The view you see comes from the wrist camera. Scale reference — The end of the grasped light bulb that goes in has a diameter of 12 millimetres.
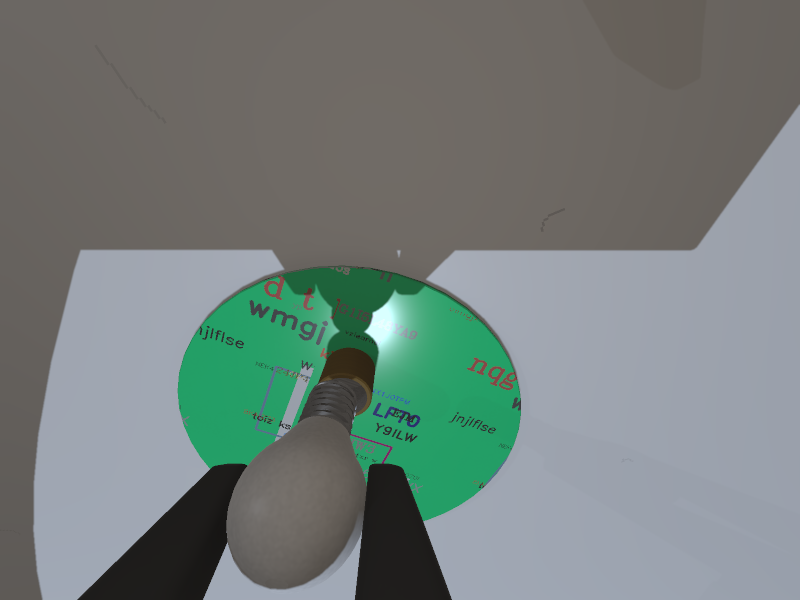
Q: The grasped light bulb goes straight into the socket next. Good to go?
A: Not yet. Move the grasped light bulb 2 mm to the right and 6 mm away from the viewer. Then slide it straight in.
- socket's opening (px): [343, 397]
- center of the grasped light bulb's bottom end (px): [333, 398]
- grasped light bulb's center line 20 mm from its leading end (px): [311, 472]
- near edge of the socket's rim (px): [348, 378]
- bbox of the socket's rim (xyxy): [319, 377, 367, 415]
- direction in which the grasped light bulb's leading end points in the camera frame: [0.02, -0.41, 0.91]
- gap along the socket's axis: 8 mm
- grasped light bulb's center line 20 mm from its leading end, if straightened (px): [313, 471]
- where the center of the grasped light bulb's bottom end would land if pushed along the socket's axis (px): [339, 377]
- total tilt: 1°
